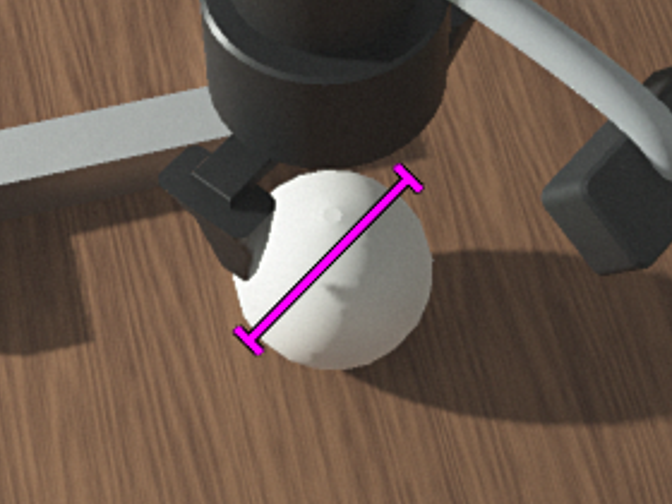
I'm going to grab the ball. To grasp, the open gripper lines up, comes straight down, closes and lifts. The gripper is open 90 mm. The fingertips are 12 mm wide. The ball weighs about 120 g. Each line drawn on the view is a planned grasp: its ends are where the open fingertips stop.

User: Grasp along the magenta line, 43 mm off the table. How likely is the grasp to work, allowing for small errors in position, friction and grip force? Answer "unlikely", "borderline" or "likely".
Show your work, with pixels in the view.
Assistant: Open fingertips: (248, 340) and (408, 178)
Way in: clear.
The fingers overlap it by 28 mm from their tips.
Width at the pads: 68 mm
Once gripped, the pads press on it about 10° from head-on.
Weight: about 120 g
Center of mass: (333, 270), 1 mm horizontally from the middle of where it's gripped
The pads can hold that.
Answer: likely
